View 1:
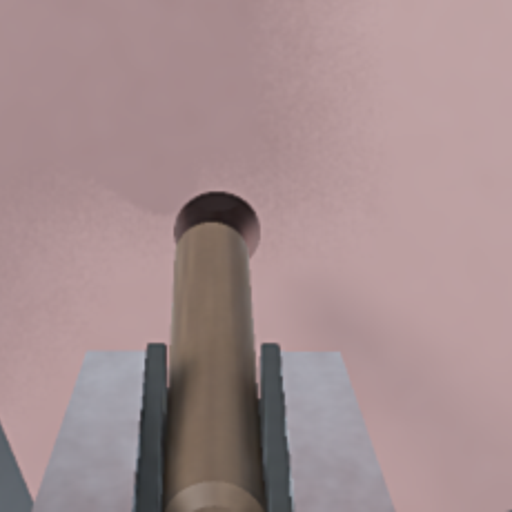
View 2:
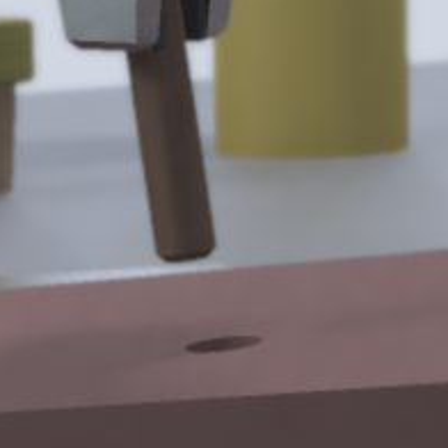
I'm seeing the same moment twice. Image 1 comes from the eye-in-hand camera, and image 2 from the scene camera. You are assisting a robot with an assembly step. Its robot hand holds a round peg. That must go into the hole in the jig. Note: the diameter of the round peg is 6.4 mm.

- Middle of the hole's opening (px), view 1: (217, 232)
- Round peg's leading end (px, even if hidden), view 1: (211, 252)
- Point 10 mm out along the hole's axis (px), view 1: (217, 286)
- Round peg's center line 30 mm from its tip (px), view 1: (213, 470)
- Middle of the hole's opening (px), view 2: (223, 344)
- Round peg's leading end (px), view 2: (187, 258)
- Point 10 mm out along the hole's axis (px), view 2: (210, 249)
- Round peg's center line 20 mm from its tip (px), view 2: (158, 69)
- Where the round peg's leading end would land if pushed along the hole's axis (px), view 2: (199, 345)
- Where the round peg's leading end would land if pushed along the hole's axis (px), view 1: (211, 205)

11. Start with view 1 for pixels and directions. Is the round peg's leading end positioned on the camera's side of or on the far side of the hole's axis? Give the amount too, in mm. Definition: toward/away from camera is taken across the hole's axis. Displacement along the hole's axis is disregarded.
Camera's side, 3 mm

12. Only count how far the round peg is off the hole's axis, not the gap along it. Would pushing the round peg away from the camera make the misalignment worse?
No

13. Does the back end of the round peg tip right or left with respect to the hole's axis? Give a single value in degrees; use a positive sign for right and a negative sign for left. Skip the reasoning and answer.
0

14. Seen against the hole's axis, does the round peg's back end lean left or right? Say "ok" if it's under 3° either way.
ok

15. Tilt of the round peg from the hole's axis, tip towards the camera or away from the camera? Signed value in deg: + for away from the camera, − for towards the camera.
+1
